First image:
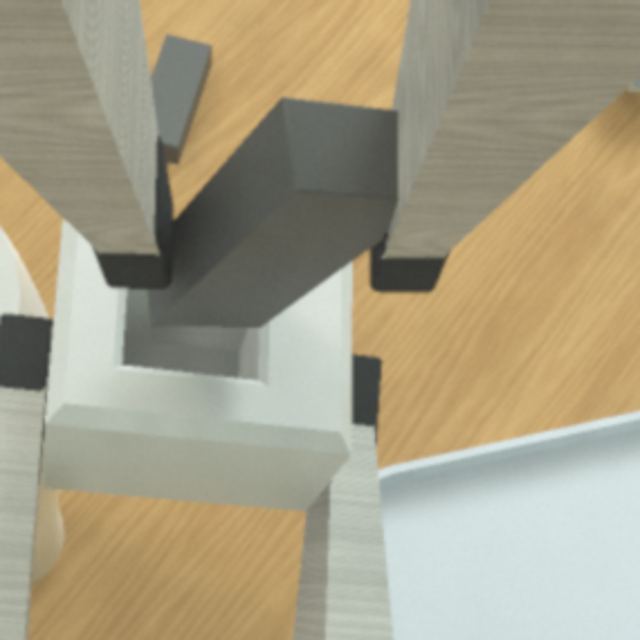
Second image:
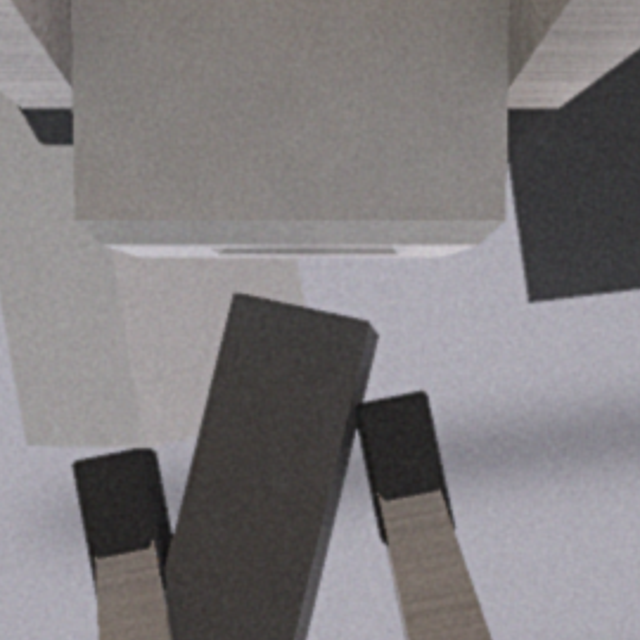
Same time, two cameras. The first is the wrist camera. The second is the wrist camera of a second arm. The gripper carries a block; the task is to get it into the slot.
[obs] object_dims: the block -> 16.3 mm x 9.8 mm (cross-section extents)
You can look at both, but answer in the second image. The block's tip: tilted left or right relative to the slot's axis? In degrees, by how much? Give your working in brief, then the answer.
Tip at (308, 312)
30 mm back along its center line: (247, 562)
If it were straight, that would be at (308, 563)
The difference has a component of 59.5 px left
At about 8.48 px/mm, that's 59.5 / 8.48 = 7.0 mm
Its tail end leans asin(7.0 / 30) = 13° that way, so its tip points right
Answer: 13 degrees right
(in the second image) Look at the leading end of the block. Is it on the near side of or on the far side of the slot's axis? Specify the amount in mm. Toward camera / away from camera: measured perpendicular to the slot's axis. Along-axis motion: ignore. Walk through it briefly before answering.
The second image: tip at (308, 312), slot at (309, 251)
The first image: tip at (202, 293), slot at (193, 327)
Let g be the gap along the axis, d the offset away from the second image's camera, and s the offset to the right in the second image
s ≈ -0.1 mm
In the second image it looks 7.1 mm out along the axis: 1.0 g + 0.05 d = 7.1
In the first image it looks 4.8 mm out along the axis: 0.47 g + 0.86 d - 0.21 s = 4.8
Solving: g = 7.0 mm, d = 1.7 mm
Answer: 1.7 mm to the far side
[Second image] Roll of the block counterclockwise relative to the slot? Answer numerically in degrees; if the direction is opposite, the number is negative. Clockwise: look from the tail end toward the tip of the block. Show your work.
Across its tip, its midline runs from (243, 298) to (375, 327)
Matched to the slot, that would run from (241, 296) to (375, 328)
So it's rolled about 12° counterclockwise
Answer: 12
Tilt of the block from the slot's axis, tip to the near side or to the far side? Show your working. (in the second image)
If it were straight, the block would be seen about 90° from end-on
It's seen about 83° from end-on
Its tail end leans 90 - 83 = 7° to the near side, so its tip points to the far side
Answer: Far side
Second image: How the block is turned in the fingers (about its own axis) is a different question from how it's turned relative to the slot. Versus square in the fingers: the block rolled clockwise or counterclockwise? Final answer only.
Counterclockwise
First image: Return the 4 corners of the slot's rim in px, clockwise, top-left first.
(128, 277), (262, 294), (259, 377), (122, 361)
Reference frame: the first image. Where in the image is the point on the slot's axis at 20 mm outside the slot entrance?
(216, 253)
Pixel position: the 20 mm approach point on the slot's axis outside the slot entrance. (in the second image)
(309, 423)
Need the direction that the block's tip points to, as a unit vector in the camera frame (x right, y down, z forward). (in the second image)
[0.24, -0.97, 0.05]
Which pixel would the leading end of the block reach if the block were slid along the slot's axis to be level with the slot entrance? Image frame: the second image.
(308, 251)
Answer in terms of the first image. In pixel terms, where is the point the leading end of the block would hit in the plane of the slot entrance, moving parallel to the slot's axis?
(194, 317)
